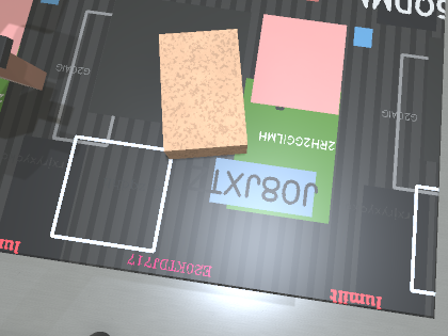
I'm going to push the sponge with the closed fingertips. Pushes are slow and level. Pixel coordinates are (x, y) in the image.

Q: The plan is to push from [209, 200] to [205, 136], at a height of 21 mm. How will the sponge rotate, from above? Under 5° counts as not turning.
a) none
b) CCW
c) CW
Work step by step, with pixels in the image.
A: In the image, it goes mostly up.
The center of mass is at [203, 94].
The push's line passes through the center of mass.
Pushing up, through the center of mass, slides it with almost no turn.
Answer: a
